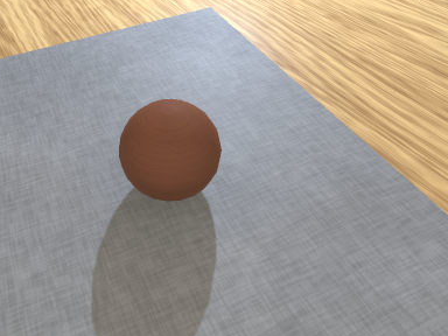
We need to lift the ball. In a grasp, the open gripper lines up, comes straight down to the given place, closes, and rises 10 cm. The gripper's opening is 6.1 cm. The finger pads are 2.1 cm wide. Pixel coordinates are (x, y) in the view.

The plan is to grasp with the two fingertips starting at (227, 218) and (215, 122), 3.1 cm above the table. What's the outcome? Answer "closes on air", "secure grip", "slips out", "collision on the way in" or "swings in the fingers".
collision on the way in
